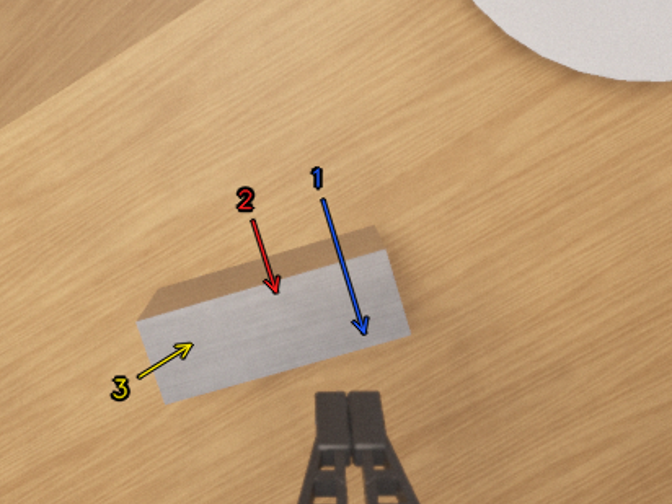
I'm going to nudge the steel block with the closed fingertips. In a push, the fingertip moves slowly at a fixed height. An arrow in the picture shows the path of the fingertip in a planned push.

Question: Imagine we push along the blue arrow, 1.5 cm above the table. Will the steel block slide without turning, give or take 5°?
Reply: No
